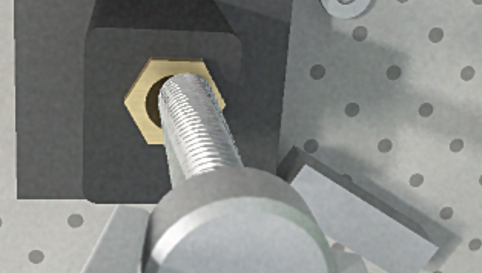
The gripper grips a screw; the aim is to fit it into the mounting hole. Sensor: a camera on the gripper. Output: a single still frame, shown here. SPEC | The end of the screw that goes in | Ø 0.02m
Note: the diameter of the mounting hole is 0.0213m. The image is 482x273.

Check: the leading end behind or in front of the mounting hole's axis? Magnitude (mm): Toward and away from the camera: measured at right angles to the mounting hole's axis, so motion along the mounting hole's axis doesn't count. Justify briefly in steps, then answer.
Leading end at (185, 98), mounting hole at (175, 103)
Gap along the axis ≈ 0.3 mm
Pushed straight in, it lands at (185, 98)
Its miss has a component of 3.1 px toward the viewer
Scale that way ≈ 2.68 px/mm
Offset = 3.1 / 2.68 = 1.2 mm
So: in front, 1.2 mm
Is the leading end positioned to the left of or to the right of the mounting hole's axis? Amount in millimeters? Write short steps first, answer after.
Leading end at (185, 98), mounting hole at (175, 103)
Gap along the axis ≈ 0.3 mm
Pushed straight in, it lands at (185, 98)
Its miss has a component of 11.2 px to the right
Scale that way ≈ 2.83 px/mm
Offset = 11.2 / 2.83 = 4.0 mm
So: right, 4.0 mm
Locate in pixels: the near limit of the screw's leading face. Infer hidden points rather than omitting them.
(180, 74)
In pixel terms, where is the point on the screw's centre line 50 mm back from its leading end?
(201, 151)
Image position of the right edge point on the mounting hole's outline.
(204, 97)
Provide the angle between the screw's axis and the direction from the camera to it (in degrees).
19°
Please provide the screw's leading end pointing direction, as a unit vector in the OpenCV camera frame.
[-0.15, -0.29, 0.94]
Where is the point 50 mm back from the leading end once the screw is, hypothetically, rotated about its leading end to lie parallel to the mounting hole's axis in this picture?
(198, 151)
